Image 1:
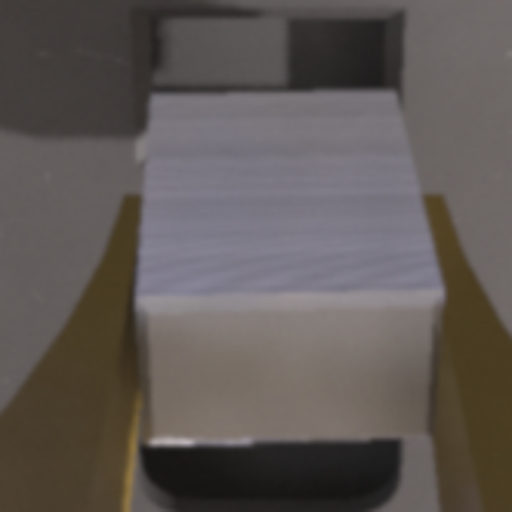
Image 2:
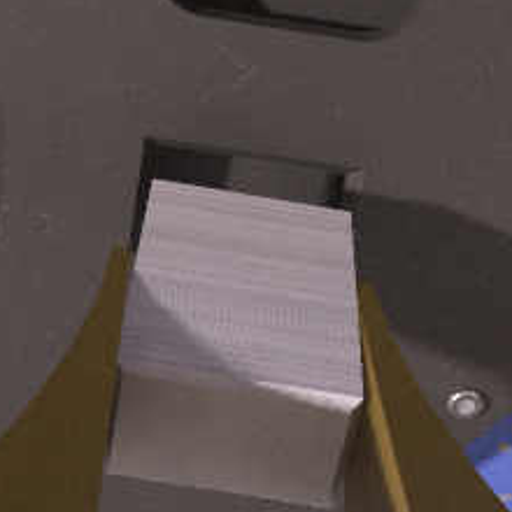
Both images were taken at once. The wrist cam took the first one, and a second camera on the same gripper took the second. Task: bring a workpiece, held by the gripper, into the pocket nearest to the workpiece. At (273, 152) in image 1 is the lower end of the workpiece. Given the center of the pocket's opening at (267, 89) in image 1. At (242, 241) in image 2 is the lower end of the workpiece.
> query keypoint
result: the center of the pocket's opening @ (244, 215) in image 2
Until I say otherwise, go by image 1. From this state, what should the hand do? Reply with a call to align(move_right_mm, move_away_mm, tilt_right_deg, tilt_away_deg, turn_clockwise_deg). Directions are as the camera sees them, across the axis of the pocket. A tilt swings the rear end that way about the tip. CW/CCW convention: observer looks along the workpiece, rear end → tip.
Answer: align(-0.7, -2.3, -2, 0, 0)

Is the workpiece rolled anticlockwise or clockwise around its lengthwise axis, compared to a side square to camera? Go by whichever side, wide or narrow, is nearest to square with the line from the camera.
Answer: Clockwise

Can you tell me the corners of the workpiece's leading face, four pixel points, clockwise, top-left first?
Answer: (160, 98), (385, 94), (381, 204), (164, 208)

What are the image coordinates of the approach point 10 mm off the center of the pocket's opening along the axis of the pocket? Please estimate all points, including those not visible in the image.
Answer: (267, 129)

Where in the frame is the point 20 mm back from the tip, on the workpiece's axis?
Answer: (280, 248)

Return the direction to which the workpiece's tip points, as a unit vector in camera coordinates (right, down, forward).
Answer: [-0.04, -0.44, 0.90]

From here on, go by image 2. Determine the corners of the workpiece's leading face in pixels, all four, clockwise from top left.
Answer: (159, 182), (341, 213), (321, 298), (146, 269)

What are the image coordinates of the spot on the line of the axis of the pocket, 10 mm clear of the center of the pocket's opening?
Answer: (244, 252)

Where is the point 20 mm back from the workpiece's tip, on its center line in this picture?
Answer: (235, 327)

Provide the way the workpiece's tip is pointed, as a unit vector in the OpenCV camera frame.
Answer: [0.04, -0.49, 0.87]

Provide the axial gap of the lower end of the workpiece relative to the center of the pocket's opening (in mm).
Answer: 11.0 mm

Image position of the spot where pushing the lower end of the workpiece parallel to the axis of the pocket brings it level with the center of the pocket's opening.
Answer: (242, 200)

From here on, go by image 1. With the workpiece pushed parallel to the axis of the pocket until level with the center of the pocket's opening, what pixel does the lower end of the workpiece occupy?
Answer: (273, 107)
